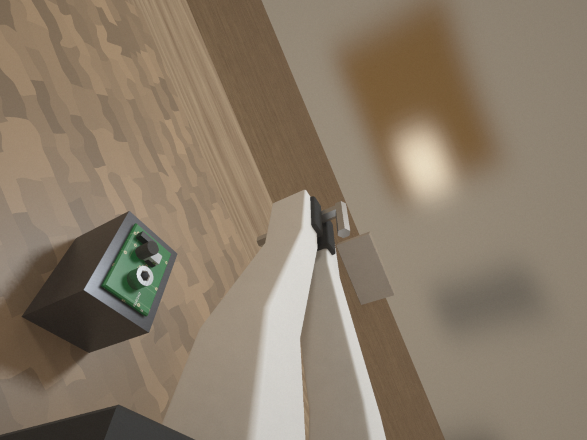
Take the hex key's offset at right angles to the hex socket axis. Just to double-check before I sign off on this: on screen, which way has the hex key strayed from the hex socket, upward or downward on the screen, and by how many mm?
Downward, 4.9 mm
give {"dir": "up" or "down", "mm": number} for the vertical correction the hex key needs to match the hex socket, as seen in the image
{"dir": "up", "mm": 4.9}
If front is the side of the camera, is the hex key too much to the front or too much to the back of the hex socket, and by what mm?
Too much to the front, 6.0 mm.
